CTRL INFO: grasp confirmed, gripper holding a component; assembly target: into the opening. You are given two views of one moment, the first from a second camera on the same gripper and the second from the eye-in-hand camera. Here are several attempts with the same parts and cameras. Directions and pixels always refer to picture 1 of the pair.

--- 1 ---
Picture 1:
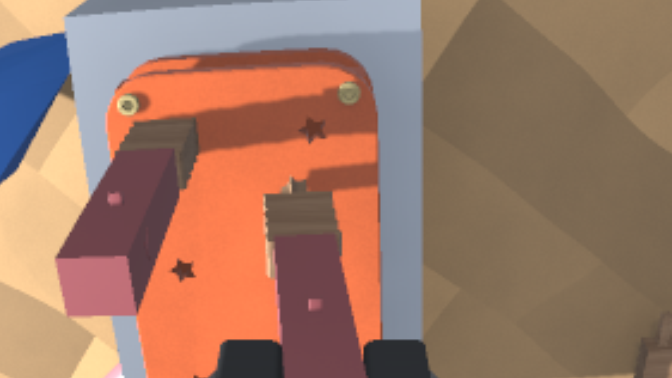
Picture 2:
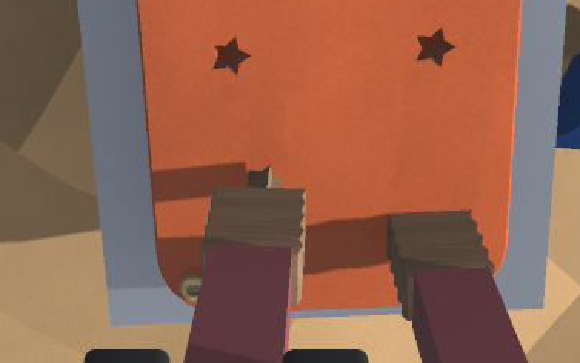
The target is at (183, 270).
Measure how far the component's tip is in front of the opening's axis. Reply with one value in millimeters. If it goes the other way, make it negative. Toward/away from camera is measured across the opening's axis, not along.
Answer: 24.9

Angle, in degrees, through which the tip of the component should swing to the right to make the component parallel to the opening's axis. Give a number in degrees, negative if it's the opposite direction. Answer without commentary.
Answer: 5
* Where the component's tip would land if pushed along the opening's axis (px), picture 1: (294, 183)
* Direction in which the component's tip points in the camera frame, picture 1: [-0.09, -0.43, 0.90]

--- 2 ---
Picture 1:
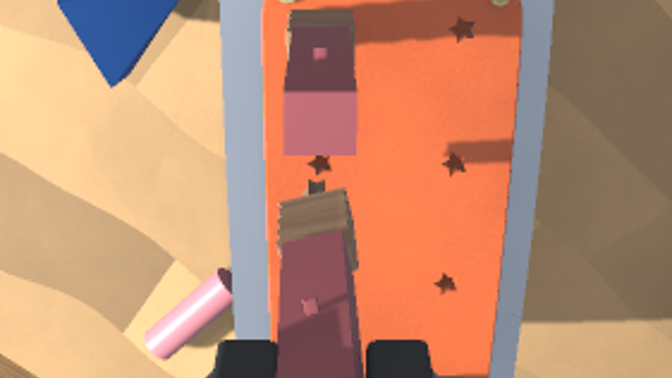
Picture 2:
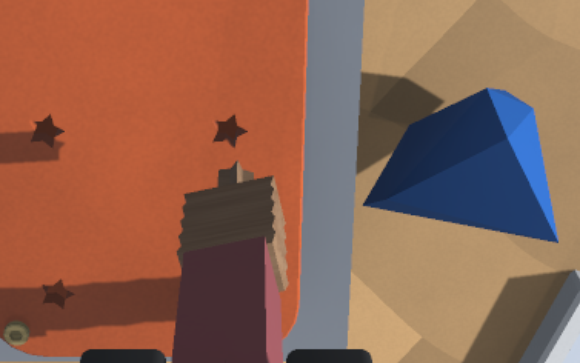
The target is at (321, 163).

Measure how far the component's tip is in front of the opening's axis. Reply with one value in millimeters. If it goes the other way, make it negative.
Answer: 0.7

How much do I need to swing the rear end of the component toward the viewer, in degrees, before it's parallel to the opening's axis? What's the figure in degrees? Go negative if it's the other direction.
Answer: 0

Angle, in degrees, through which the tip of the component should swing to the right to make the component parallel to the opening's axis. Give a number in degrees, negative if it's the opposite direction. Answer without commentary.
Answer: 1
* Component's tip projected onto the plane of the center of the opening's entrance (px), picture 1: (316, 160)
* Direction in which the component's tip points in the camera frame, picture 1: [-0.02, -0.42, 0.91]

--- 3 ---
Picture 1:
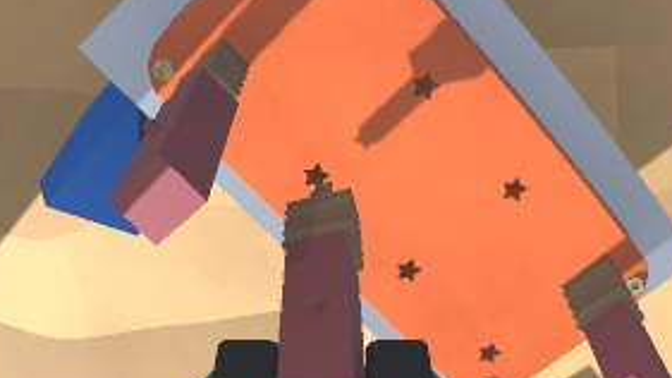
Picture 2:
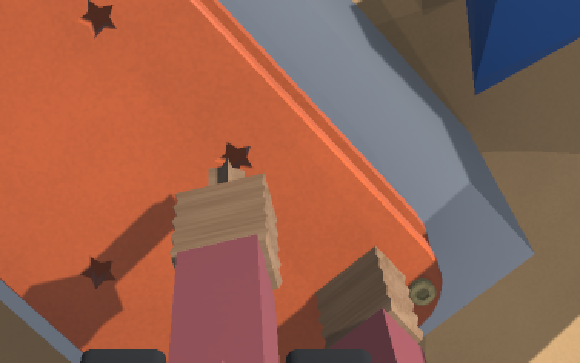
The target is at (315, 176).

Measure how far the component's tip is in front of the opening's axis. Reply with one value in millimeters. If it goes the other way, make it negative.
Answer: -0.2

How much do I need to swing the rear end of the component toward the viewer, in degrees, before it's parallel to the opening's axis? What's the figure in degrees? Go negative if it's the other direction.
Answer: -1

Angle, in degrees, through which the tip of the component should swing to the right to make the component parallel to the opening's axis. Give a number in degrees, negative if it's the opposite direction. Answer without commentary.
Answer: 1
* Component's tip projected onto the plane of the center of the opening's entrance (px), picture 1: (323, 177)
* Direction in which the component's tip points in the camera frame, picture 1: [0.00, -0.42, 0.91]

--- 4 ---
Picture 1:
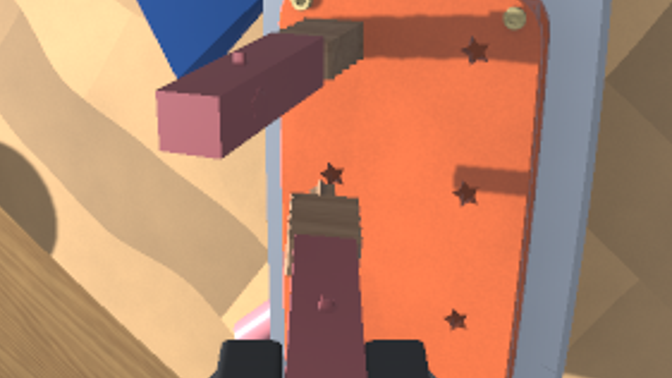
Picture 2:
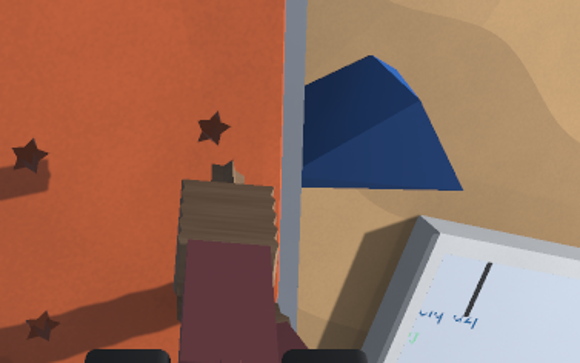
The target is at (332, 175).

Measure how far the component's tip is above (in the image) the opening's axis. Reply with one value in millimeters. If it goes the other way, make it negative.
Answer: 1.8

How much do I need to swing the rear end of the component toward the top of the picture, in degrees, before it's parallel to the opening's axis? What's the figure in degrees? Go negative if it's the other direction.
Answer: 1

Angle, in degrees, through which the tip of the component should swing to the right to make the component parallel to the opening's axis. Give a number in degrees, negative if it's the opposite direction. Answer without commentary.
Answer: 21
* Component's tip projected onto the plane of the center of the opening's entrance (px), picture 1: (344, 169)
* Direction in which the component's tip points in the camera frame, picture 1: [0.00, -0.42, 0.91]

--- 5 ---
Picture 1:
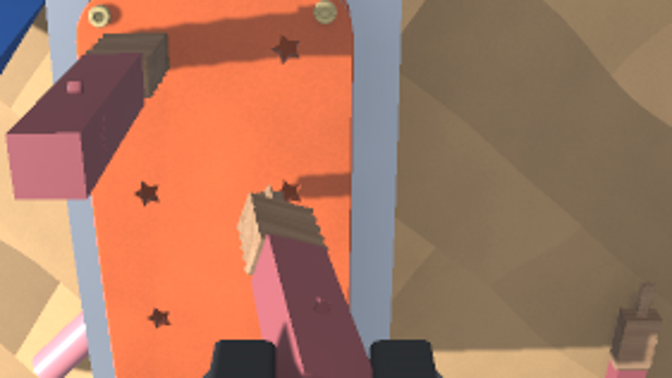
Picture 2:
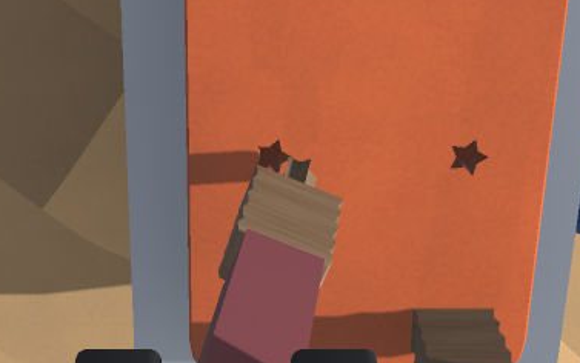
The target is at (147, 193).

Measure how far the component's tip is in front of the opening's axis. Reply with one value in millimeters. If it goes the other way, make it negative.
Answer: 8.8

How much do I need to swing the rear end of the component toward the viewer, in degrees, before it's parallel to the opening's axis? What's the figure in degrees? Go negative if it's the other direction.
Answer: -4

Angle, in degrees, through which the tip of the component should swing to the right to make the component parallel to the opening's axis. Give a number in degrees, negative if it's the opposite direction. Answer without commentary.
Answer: 9
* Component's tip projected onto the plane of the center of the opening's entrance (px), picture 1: (269, 190)
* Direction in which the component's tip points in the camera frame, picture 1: [-0.17, -0.40, 0.90]
